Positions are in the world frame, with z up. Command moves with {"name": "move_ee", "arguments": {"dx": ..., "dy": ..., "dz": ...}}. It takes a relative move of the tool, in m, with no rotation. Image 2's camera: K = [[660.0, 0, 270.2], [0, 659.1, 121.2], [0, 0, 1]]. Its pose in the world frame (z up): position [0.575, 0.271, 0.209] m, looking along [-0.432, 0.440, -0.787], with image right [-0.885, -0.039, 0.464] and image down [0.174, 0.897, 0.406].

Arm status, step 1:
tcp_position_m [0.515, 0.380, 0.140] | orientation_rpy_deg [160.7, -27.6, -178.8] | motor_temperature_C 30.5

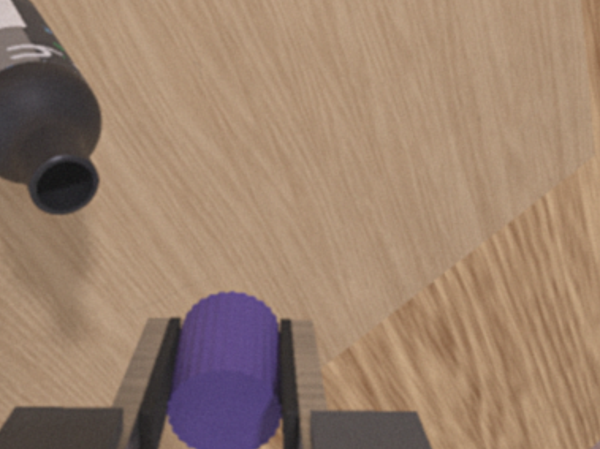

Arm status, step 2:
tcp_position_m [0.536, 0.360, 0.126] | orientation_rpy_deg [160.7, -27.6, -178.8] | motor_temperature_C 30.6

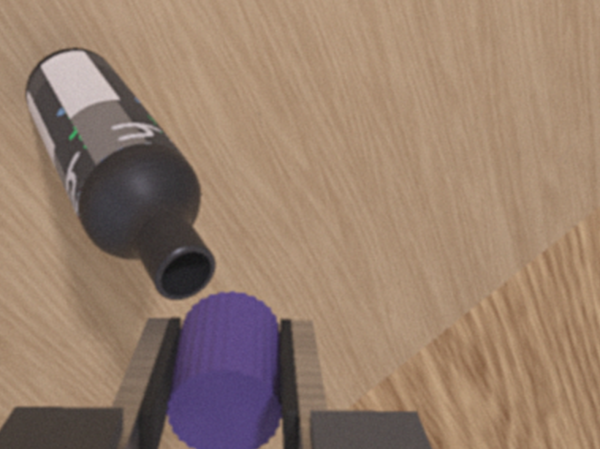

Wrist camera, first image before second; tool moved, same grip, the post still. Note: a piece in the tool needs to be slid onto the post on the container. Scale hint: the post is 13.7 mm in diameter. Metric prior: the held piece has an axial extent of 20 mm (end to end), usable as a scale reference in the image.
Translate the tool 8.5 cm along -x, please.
{"name": "move_ee", "arguments": {"dx": -0.085, "dy": 0.000, "dz": 0.000}}
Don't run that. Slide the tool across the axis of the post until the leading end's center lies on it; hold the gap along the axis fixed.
{"name": "move_ee", "arguments": {"dx": 0.001, "dy": 0.001, "dz": 0.000}}
